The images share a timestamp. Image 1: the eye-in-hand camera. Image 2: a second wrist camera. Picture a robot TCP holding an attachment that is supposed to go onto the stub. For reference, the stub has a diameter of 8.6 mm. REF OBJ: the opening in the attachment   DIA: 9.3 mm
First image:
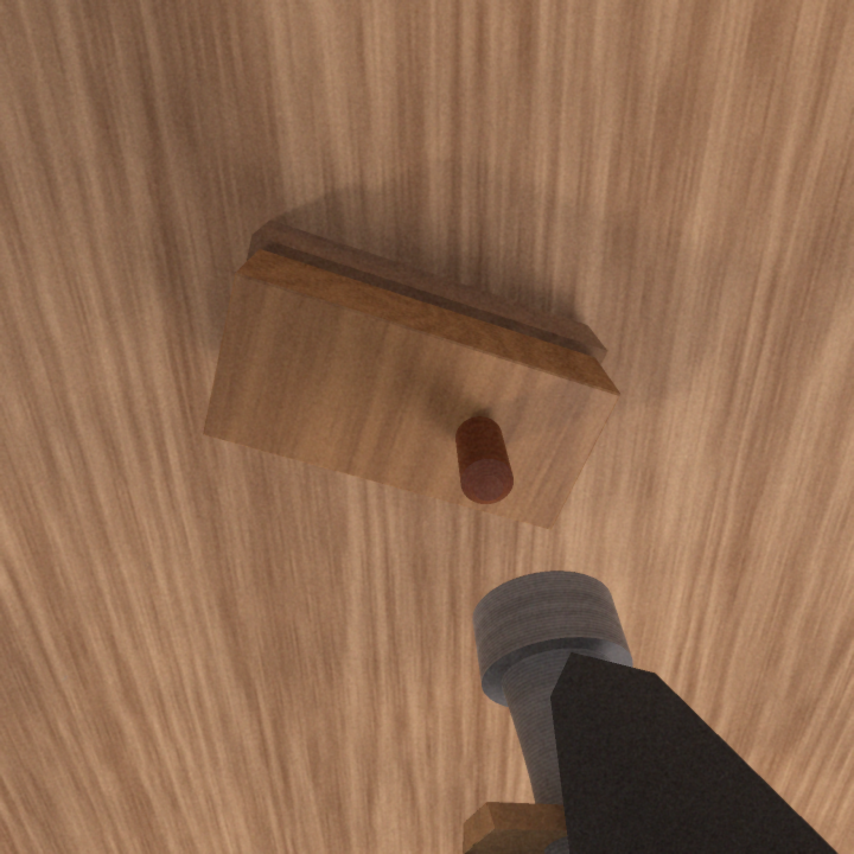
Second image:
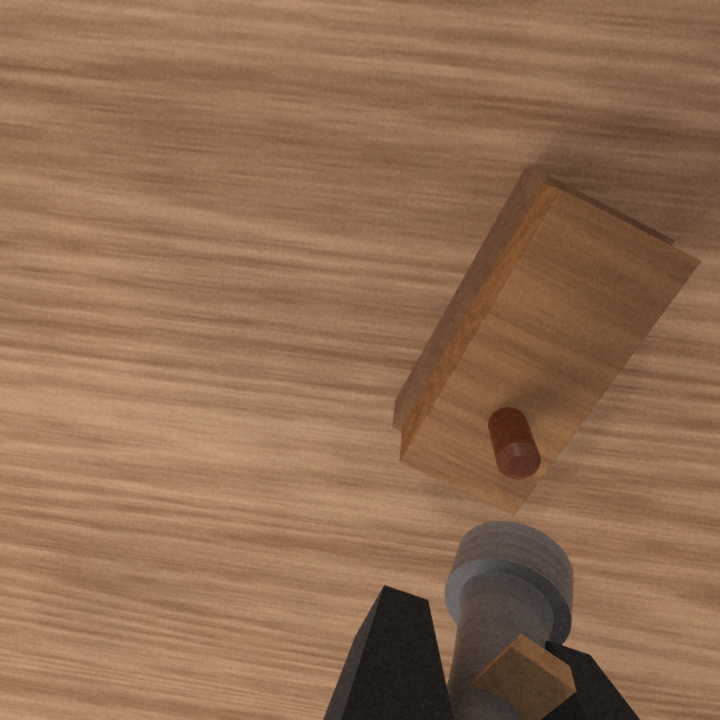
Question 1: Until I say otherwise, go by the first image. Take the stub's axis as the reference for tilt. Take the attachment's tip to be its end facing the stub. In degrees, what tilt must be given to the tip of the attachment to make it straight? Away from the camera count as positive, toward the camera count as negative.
+16°
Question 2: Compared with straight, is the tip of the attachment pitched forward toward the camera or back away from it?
The tip is pitched forward toward the camera.
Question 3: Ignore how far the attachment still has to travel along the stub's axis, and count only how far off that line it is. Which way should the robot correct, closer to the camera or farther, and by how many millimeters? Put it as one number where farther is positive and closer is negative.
-4.9 mm
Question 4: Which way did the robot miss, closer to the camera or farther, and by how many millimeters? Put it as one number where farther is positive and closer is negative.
+4.9 mm
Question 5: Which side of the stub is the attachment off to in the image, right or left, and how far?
Right, 3.7 mm
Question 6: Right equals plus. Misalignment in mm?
3.7 mm
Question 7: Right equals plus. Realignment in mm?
-3.7 mm
